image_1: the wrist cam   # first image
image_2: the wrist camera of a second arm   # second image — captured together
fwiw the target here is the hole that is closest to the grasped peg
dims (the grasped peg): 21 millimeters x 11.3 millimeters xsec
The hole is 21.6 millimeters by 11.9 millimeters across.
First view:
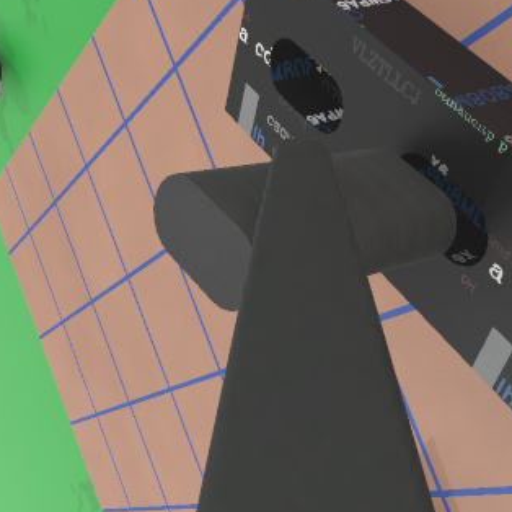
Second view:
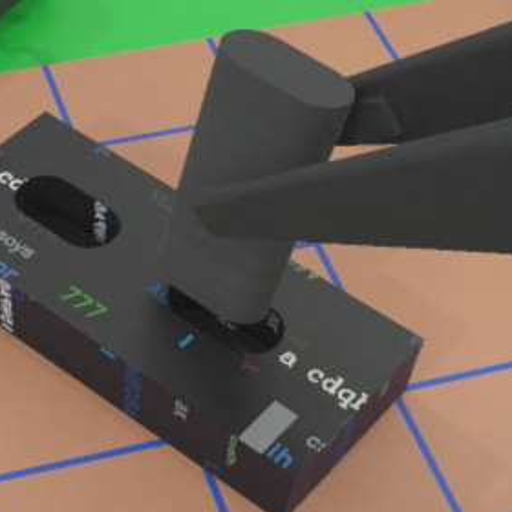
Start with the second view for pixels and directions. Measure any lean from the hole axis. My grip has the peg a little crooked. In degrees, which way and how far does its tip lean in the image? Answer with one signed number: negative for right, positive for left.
8°

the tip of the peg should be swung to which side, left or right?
right

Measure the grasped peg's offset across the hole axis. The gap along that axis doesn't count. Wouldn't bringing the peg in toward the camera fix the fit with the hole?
Yes

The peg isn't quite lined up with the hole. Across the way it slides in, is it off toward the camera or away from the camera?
away

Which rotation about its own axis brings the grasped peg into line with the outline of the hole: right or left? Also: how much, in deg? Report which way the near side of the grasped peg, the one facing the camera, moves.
left, 2 degrees

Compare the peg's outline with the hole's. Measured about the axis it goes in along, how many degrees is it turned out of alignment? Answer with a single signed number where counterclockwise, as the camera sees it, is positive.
+2 degrees

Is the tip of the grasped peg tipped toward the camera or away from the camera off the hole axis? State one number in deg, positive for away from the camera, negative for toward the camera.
-8

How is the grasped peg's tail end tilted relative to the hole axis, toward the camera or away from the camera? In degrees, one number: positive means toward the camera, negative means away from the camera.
-8

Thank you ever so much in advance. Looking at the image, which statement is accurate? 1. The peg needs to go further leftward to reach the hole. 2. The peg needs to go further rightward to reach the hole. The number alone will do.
2

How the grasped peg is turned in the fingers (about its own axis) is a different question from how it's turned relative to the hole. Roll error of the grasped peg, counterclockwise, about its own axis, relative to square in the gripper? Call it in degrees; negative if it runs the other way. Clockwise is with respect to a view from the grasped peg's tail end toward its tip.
-8
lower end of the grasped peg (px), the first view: (403, 202)
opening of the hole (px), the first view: (437, 208)
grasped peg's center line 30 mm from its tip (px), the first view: (259, 230)
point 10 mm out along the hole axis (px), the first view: (388, 225)
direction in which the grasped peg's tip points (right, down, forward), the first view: [0.72, -0.14, 0.68]
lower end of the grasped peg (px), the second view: (212, 284)
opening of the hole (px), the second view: (225, 311)
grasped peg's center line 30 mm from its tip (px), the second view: (266, 126)
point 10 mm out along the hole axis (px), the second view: (232, 269)
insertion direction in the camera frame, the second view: [-0.01, 0.55, 0.84]
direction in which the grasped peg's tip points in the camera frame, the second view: [-0.18, 0.63, 0.75]
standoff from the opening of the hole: 4 mm
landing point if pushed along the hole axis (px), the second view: (209, 301)
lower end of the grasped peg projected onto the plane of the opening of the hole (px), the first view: (423, 195)

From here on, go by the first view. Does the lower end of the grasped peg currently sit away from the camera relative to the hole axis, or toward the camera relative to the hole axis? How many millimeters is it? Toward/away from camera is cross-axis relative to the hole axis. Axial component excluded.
away, 2 mm

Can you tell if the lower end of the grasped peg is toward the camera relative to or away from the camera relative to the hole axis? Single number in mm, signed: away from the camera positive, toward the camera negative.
2
